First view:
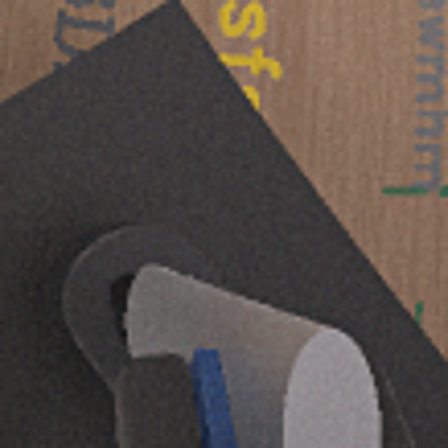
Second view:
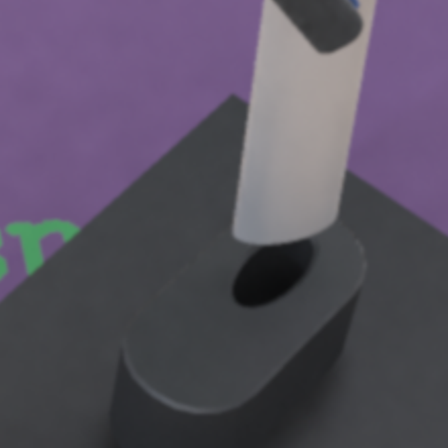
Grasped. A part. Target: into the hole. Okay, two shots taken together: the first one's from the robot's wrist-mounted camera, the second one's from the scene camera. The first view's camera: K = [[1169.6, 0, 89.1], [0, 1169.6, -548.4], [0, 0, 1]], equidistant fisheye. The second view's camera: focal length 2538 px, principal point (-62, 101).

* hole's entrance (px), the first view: (155, 325)
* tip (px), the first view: (154, 323)
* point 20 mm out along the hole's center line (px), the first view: (187, 337)
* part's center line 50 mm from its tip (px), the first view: (232, 373)
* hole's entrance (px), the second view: (274, 267)
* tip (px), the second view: (284, 222)
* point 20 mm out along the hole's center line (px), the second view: (291, 197)
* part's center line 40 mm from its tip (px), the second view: (309, 66)
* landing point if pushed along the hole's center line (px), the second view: (276, 255)
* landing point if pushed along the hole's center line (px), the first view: (140, 318)

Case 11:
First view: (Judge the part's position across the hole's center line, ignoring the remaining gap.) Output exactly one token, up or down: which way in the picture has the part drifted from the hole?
up

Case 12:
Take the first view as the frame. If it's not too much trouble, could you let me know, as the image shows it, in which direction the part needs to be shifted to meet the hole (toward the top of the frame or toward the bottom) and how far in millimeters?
Toward the bottom of the frame, 1.4 mm

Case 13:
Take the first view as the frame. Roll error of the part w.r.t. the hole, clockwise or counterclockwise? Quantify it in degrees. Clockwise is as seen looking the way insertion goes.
clockwise, 32°

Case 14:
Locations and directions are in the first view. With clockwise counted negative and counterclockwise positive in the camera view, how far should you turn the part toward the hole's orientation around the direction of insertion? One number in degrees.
+32°

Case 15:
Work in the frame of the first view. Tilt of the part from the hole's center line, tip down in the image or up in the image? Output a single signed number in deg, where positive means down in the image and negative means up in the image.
-2

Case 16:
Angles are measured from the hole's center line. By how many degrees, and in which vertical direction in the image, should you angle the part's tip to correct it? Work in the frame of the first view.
2° down

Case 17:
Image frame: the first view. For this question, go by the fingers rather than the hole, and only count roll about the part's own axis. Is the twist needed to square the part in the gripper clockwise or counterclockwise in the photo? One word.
clockwise

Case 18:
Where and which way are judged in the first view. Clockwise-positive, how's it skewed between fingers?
-9°

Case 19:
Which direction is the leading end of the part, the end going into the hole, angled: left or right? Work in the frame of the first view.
right

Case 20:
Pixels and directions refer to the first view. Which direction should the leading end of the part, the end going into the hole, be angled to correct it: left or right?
left

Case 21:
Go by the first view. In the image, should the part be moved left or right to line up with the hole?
Right
